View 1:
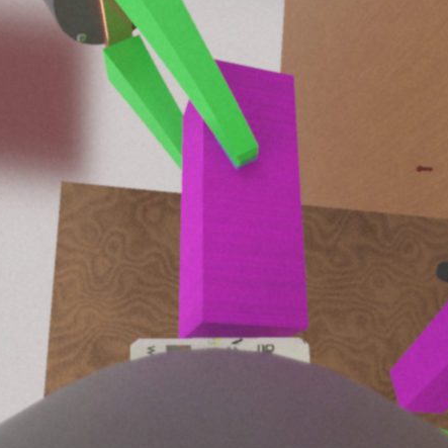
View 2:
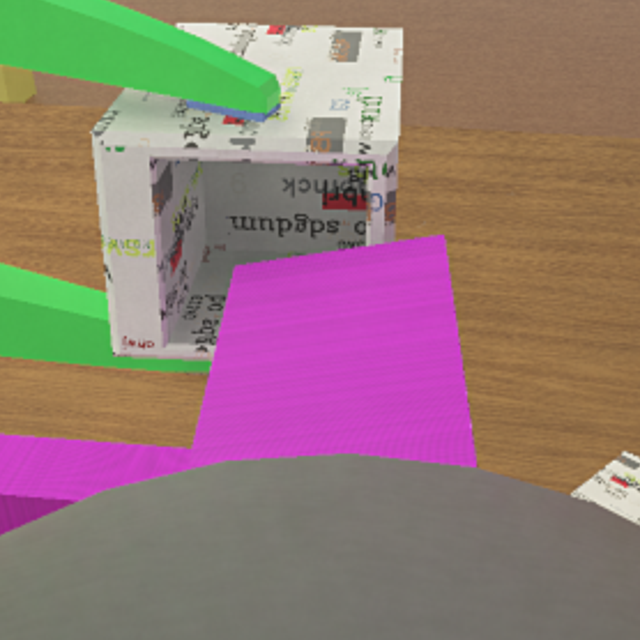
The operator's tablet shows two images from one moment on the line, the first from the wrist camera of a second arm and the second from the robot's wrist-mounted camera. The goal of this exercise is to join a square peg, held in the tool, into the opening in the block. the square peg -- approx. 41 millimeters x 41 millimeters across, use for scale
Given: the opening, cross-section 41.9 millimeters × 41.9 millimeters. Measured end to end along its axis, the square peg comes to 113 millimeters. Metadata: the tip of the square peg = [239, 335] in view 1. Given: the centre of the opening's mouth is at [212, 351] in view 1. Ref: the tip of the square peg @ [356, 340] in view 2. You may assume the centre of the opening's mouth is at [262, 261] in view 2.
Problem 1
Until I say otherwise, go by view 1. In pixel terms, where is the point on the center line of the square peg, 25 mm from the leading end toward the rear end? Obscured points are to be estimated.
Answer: [238, 276]
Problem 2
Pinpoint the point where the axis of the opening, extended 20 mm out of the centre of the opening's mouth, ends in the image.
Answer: [211, 297]
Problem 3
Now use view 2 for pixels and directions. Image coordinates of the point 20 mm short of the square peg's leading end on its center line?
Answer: [355, 395]
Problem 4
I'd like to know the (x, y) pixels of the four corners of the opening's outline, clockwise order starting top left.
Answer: [154, 160], [367, 168], [362, 354], [167, 346]
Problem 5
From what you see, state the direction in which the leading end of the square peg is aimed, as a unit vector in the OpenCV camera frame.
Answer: [0.03, -0.50, 0.87]
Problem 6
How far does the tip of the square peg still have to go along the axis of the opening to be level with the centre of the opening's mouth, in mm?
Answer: 8.7 mm
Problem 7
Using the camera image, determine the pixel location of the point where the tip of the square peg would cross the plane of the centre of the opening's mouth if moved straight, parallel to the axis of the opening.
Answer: [358, 319]
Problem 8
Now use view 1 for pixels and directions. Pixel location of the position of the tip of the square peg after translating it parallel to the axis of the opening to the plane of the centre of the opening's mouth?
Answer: [239, 357]
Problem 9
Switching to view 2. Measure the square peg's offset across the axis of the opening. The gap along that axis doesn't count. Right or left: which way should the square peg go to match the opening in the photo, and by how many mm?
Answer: Left, 21.6 mm
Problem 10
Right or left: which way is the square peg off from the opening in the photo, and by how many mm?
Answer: Right, 21.6 mm
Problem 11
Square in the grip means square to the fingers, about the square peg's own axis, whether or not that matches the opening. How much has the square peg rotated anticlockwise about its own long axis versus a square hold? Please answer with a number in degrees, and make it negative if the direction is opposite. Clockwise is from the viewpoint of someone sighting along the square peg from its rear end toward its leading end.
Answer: +11
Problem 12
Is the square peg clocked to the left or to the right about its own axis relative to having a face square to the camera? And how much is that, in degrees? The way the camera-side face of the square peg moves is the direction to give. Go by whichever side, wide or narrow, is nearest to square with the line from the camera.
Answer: 11° left
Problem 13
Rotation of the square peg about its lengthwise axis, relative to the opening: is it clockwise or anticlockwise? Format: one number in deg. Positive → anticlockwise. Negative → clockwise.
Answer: +11
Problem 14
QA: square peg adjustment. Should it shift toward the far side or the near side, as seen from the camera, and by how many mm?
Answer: Near side, 9.3 mm
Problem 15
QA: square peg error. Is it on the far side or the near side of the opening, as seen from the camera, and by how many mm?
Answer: Far side, 9.3 mm
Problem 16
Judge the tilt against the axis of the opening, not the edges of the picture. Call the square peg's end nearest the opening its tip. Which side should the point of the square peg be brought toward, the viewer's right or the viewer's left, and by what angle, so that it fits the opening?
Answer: The viewer's right, 2°
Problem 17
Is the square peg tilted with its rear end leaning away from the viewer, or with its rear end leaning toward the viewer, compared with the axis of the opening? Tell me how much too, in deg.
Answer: 1° away
